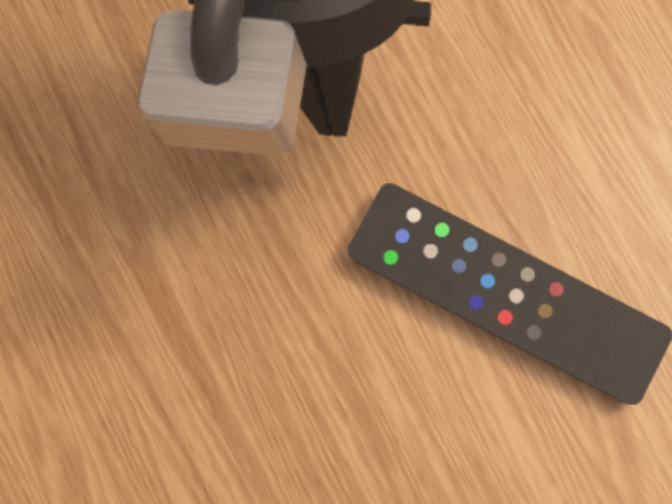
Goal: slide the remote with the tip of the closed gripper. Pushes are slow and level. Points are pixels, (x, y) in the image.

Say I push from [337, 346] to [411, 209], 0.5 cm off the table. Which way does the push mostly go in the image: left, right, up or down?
up

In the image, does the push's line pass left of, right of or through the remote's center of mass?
Left of it

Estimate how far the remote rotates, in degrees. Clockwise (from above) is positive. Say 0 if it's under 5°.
27
